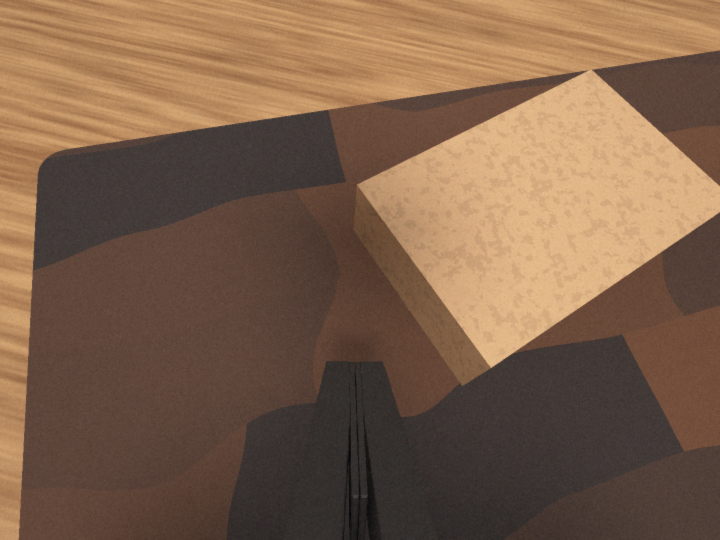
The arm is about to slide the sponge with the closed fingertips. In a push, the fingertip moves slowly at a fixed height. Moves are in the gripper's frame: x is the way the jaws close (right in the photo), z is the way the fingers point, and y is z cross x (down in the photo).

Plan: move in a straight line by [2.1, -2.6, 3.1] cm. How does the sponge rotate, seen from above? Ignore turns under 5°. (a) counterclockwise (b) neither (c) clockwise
c
